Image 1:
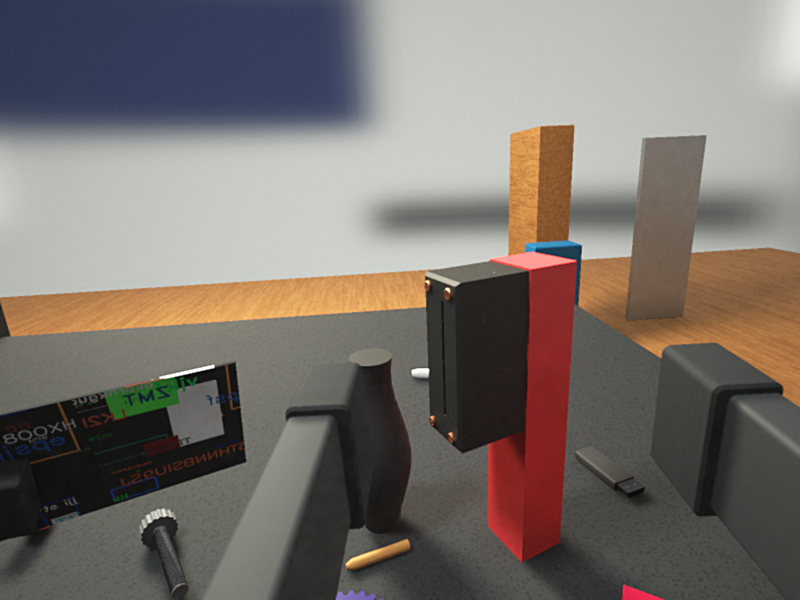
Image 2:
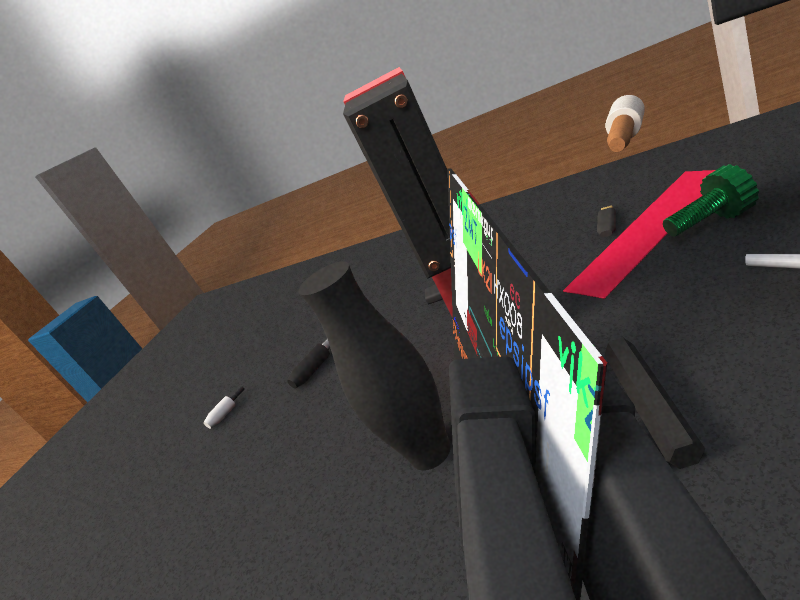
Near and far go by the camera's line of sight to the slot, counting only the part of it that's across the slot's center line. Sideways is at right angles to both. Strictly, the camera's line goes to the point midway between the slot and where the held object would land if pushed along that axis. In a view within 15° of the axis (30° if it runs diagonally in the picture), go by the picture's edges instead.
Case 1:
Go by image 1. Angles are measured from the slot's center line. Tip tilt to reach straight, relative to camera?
2° toward the camera.

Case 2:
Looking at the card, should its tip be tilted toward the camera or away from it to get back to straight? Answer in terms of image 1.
toward

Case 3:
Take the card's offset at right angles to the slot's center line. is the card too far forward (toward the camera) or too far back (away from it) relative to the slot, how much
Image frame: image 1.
too far back, 1.0 mm

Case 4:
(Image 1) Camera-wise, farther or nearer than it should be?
Farther

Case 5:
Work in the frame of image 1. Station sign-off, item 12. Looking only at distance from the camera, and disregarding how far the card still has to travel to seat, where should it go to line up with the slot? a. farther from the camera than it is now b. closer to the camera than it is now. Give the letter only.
b

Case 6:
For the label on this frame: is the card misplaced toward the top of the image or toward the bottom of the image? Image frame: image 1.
Bottom

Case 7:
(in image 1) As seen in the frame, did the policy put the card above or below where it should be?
Below
